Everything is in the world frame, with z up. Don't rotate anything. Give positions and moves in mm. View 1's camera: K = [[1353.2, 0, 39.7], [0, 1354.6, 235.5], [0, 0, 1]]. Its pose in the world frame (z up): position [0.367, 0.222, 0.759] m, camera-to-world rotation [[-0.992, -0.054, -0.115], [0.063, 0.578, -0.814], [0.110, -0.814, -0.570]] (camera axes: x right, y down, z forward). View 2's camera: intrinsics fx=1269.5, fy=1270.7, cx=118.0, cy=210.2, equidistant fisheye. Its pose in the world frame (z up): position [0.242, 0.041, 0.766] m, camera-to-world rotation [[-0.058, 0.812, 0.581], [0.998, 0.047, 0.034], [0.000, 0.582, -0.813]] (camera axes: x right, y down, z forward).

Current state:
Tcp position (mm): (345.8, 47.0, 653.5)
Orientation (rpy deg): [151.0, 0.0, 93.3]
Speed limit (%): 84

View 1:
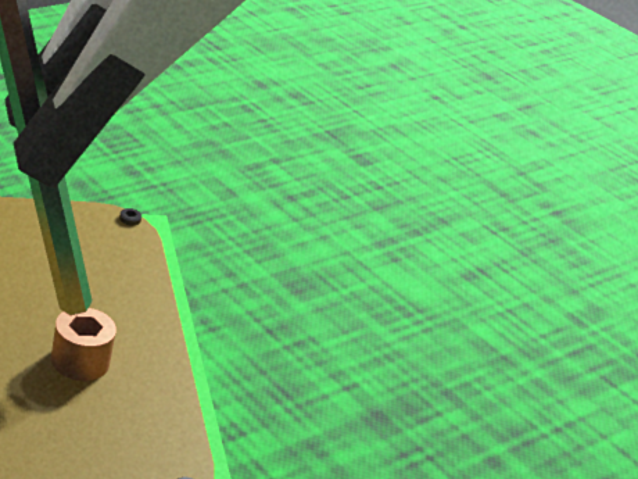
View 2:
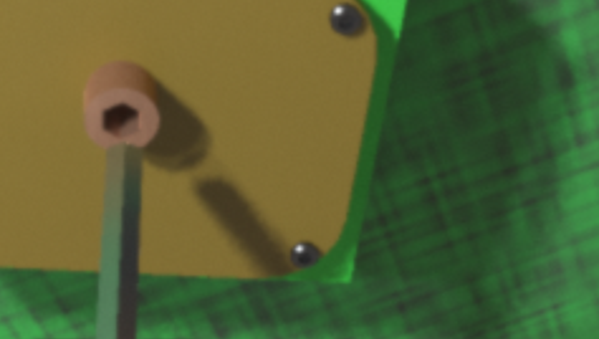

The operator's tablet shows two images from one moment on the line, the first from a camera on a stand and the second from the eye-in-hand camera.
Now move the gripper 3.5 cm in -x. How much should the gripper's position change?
(-35.0, 0.0, 0.0)
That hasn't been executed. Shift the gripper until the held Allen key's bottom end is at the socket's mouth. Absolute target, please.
(343.5, 46.4, 649.0)
